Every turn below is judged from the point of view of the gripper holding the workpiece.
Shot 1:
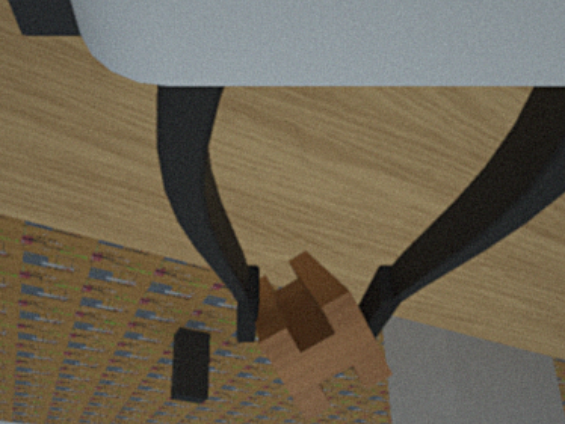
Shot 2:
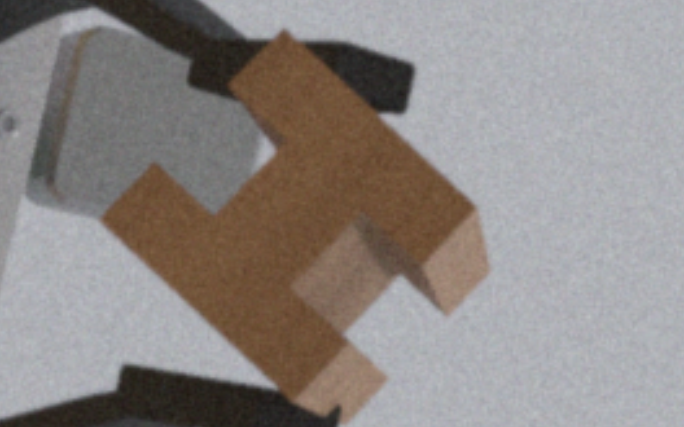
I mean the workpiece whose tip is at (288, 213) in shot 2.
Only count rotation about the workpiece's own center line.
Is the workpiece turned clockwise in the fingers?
no
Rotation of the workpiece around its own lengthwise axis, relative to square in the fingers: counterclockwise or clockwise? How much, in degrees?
counterclockwise, 31°
